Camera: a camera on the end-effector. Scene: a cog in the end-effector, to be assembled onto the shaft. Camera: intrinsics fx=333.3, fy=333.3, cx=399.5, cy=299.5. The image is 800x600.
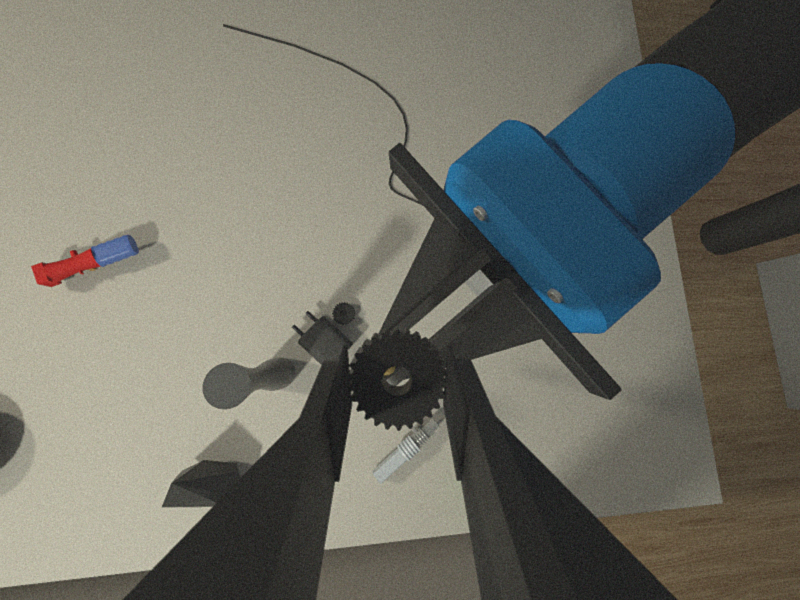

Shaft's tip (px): (386, 366)
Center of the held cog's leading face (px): (397, 372)
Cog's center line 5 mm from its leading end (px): (397, 377)
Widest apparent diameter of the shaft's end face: 13 px
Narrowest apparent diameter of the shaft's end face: 13 px
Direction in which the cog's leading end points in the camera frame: [-0.01, -0.03, 1.00]
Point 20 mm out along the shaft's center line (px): (384, 373)
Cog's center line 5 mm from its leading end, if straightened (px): (397, 375)
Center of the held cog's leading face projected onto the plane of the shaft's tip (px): (397, 365)

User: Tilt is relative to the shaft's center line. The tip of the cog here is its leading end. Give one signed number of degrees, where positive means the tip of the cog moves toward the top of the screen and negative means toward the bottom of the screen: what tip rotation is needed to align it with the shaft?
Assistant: -8

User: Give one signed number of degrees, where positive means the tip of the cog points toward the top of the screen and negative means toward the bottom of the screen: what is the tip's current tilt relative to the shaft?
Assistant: 8

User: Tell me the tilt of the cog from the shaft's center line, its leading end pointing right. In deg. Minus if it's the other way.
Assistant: 0

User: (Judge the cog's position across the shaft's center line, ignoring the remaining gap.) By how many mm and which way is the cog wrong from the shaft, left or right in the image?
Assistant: 3.3 mm right

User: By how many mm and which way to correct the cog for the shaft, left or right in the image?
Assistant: 3.3 mm left
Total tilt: 8°
